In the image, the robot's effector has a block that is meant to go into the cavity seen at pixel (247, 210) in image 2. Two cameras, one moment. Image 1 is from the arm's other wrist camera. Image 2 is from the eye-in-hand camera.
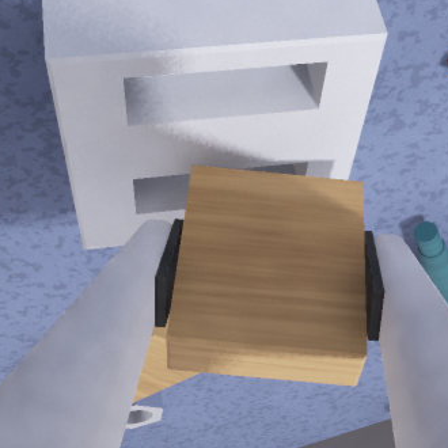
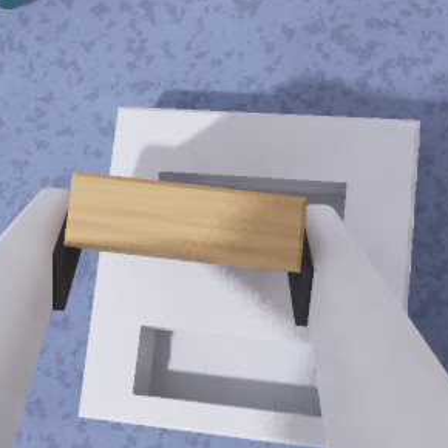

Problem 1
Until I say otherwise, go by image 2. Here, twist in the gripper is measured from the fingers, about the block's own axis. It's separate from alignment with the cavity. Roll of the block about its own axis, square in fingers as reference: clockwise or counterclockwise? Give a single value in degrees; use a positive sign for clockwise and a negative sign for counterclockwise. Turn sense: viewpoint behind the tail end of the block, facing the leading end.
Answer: 3
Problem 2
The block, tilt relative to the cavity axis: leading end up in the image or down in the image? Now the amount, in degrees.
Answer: 8° up
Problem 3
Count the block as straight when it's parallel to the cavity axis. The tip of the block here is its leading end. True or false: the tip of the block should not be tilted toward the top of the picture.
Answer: True
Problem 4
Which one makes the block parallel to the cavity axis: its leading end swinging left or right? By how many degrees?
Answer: 13° right
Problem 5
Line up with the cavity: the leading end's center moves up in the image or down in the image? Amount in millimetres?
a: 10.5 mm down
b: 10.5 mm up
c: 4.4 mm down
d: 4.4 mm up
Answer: d
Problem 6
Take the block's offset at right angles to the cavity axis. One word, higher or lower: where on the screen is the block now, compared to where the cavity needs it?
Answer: lower
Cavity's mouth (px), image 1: (221, 188)
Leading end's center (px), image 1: (275, 188)
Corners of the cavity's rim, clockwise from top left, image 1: (132, 179), (308, 161), (301, 197), (136, 214)
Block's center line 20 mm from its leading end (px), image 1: (270, 271)
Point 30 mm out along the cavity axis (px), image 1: (244, 321)
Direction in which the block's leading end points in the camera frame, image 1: [0.06, -0.77, 0.64]
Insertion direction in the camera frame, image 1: [-0.17, -0.83, 0.53]
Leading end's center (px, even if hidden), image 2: (185, 231)
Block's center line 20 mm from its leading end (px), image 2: (185, 227)
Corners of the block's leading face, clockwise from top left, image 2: (100, 196), (275, 216), (270, 267), (94, 247)
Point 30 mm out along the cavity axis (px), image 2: (215, 172)
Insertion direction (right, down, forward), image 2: [0.23, 0.21, 0.95]
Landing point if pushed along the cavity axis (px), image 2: (191, 236)
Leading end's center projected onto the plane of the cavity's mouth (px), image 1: (270, 167)
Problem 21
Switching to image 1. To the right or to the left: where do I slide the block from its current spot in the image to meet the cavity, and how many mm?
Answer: To the left, 10.6 mm
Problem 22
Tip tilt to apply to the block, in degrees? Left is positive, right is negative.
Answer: +12°
